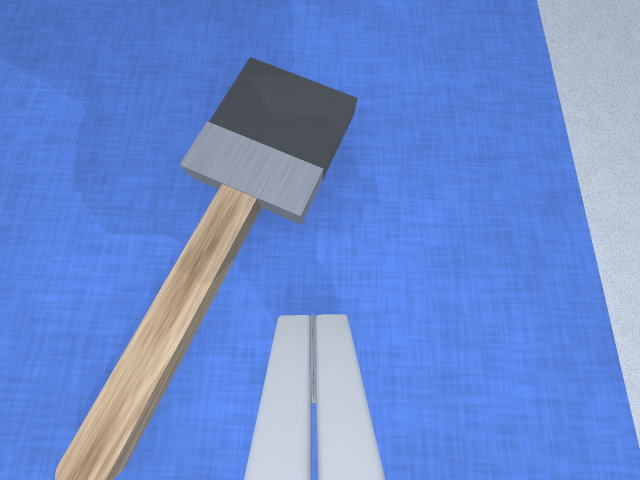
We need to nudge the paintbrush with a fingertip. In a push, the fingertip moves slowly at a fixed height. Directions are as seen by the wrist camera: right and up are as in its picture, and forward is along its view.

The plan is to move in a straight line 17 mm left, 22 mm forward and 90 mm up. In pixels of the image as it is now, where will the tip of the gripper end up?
[280, 136]

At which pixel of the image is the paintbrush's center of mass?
[242, 197]

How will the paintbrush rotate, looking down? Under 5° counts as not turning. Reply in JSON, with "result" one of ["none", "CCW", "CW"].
{"result": "CCW"}
